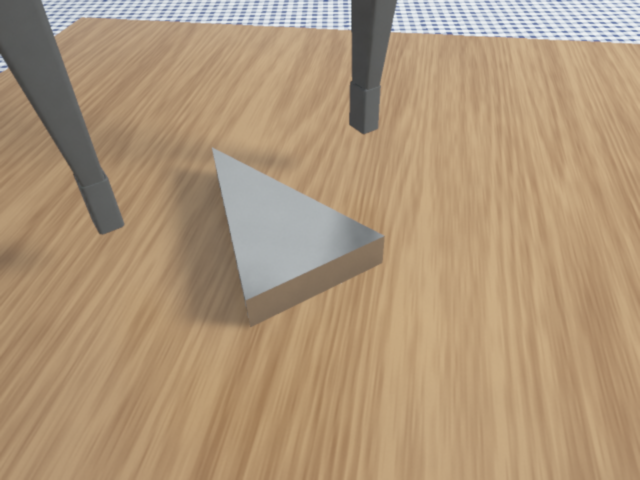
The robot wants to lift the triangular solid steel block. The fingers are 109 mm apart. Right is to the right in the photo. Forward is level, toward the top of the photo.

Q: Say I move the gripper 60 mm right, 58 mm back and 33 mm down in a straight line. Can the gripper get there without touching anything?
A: No
